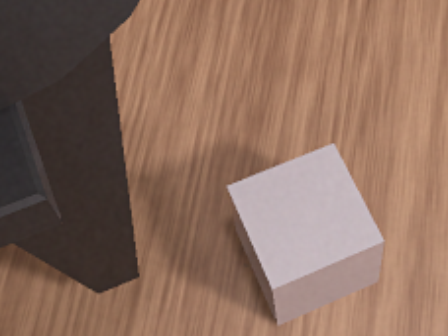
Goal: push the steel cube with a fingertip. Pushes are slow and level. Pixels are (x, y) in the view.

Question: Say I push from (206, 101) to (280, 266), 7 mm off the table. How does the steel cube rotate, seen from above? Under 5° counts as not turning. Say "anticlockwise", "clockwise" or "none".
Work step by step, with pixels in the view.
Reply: In the view, it goes mostly down.
The center of mass is at (305, 235). Projected to the push's height, it's at (305, 244).
The push's line passes left of the center of mass.
Pushing down, left of the center of mass, turns it counterclockwise.
Answer: anticlockwise
